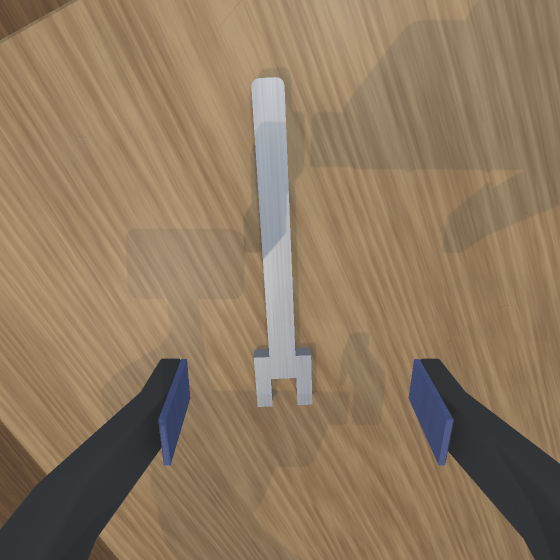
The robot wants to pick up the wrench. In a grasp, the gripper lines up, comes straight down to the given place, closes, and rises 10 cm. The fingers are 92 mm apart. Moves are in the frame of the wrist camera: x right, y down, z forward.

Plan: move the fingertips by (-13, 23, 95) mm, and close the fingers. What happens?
It's held firmly, and lifts cleanly.

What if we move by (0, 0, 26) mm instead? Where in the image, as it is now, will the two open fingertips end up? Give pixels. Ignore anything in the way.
(200, 367) and (394, 367)

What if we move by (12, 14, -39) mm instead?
(200, 448) and (484, 448)

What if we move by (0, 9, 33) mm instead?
(203, 380) and (390, 381)

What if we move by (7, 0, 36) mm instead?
(218, 362) and (403, 362)

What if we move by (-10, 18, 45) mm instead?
(188, 393) and (365, 394)

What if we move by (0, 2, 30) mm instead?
(202, 369) and (392, 369)

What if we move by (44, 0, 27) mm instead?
(292, 365) and (485, 365)

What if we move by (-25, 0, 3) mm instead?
(131, 377) and (350, 377)
